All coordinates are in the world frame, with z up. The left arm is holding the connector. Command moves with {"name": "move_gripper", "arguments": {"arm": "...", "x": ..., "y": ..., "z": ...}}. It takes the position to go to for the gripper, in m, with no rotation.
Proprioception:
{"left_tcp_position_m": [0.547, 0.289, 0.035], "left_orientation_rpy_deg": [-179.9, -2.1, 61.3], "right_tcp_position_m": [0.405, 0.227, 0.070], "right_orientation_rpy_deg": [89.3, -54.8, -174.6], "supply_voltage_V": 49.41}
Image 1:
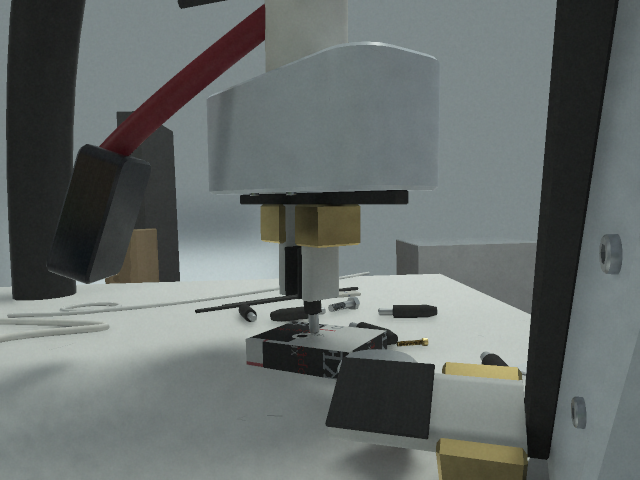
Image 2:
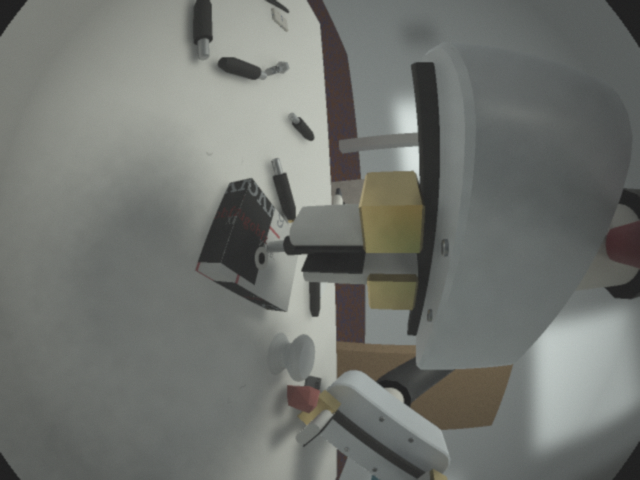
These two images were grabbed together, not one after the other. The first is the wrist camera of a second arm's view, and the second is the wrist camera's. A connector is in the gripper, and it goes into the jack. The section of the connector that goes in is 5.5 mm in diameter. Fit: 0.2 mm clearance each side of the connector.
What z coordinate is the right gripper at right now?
0.070
